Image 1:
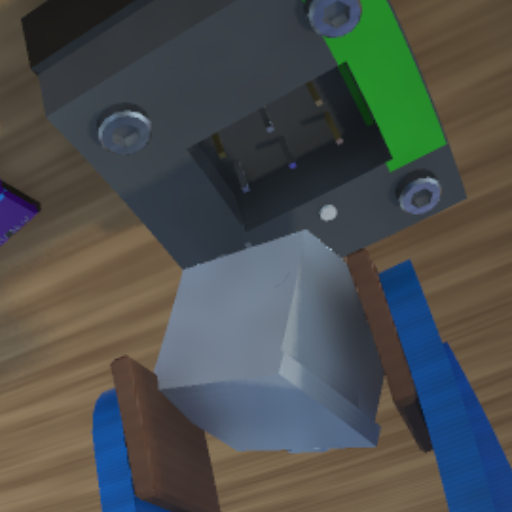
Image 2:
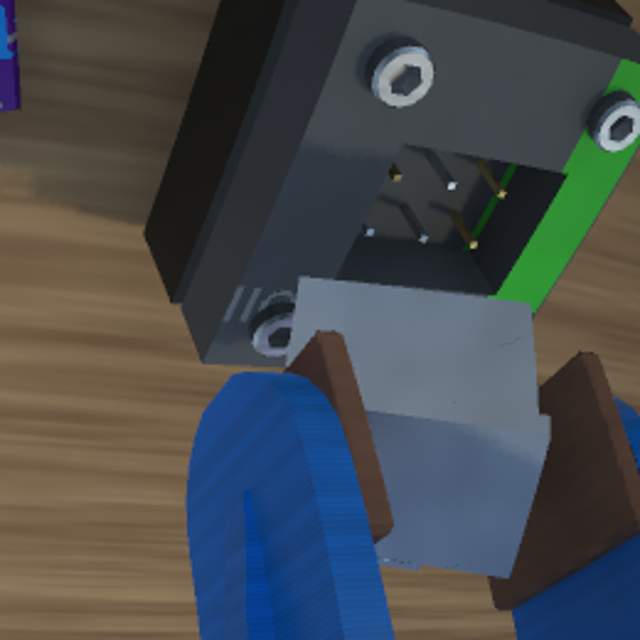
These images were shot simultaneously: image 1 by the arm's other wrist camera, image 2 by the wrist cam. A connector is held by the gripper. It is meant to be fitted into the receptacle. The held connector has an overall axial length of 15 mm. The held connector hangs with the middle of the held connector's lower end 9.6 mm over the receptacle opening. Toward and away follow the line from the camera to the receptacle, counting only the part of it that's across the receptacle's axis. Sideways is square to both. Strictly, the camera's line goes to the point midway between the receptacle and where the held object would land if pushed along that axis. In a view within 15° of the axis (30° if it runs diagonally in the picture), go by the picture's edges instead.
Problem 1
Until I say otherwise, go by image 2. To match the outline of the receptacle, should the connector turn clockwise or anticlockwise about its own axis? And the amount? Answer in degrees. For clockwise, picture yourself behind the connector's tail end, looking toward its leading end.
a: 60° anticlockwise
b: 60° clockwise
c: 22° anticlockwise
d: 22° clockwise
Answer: d
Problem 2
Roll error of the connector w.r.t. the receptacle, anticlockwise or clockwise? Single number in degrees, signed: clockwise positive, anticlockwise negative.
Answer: -22
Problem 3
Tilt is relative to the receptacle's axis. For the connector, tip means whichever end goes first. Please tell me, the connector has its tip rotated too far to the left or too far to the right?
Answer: Too far to the right.
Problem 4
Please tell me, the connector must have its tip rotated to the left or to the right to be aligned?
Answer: To the left.
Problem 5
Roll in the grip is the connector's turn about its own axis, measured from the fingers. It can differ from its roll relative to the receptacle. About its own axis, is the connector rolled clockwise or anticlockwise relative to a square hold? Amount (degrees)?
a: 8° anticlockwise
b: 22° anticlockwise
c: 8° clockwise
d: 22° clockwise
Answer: b
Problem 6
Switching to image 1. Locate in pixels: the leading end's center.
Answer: (288, 284)
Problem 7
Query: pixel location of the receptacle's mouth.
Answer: (294, 152)
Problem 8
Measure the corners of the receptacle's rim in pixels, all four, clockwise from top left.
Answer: (186, 149), (346, 61), (393, 159), (246, 232)
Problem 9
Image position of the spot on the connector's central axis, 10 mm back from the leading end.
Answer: (267, 373)
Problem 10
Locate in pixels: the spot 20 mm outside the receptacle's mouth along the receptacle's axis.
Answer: (352, 307)
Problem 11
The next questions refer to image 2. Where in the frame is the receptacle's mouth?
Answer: (454, 225)
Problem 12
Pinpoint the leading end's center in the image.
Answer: (408, 358)
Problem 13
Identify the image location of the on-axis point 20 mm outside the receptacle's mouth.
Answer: (559, 408)
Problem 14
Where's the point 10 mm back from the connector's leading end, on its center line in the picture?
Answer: (402, 445)
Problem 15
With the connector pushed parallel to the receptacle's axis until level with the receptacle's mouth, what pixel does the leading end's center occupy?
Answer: (365, 275)
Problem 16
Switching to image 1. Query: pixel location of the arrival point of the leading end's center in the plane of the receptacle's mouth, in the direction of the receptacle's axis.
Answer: (266, 217)
